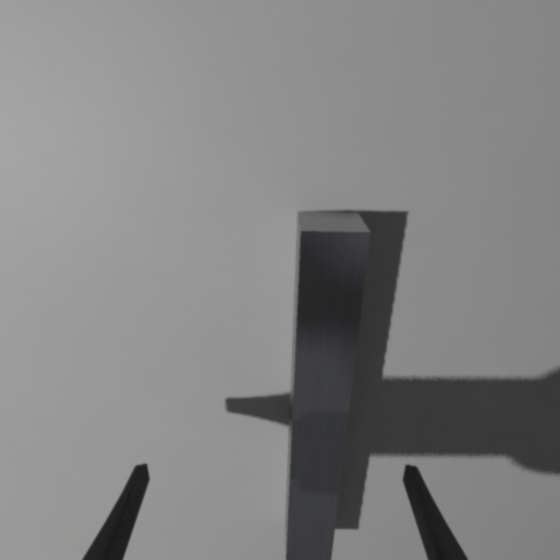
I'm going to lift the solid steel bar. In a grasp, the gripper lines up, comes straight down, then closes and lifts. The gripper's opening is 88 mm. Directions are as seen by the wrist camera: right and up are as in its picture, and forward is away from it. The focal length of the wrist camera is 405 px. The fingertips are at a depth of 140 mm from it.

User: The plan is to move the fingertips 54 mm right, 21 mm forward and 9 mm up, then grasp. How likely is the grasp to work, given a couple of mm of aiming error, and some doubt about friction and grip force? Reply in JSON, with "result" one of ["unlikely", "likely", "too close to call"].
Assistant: {"result": "unlikely"}
